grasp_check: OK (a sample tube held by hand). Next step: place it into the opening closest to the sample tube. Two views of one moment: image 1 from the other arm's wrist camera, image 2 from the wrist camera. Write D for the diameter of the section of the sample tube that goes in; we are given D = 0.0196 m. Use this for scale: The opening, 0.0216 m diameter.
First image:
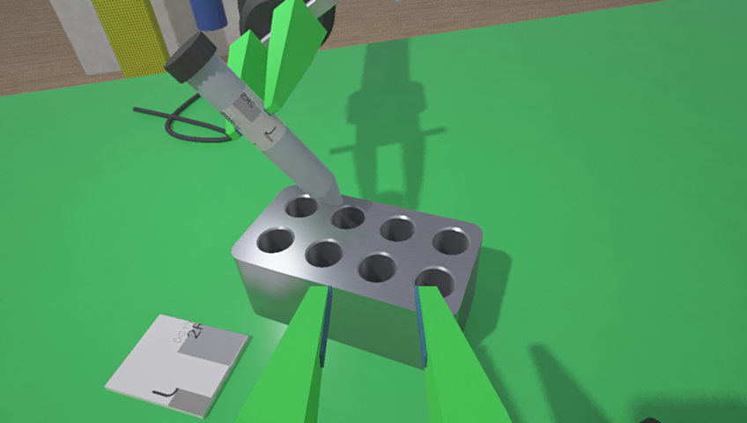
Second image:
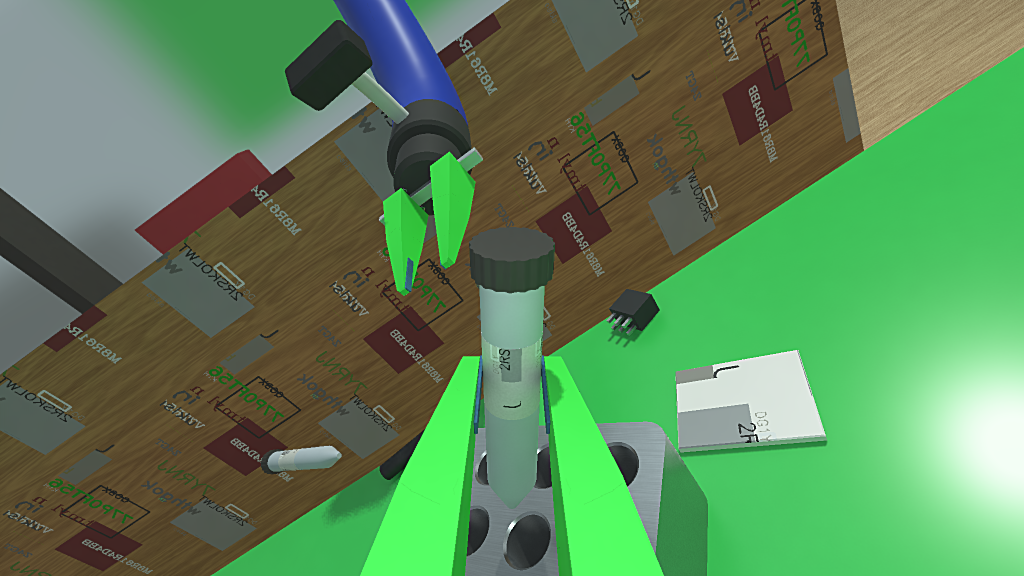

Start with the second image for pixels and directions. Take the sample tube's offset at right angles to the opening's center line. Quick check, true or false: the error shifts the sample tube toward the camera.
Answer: False
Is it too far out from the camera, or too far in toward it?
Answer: Too far out from the camera, 2.5 mm.
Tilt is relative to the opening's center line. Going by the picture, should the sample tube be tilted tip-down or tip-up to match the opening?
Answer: tip-up
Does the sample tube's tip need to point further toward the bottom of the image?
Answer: No
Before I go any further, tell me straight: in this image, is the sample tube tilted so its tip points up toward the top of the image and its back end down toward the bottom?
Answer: No
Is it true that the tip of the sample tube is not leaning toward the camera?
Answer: Yes
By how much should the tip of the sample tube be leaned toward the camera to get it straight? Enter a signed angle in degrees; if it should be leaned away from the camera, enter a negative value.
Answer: 20.5°
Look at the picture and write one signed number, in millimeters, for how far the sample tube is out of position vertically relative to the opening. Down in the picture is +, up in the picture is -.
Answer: -6.5 mm
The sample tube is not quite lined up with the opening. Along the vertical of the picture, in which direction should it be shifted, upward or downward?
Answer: Downward
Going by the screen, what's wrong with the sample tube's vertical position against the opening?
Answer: It's high
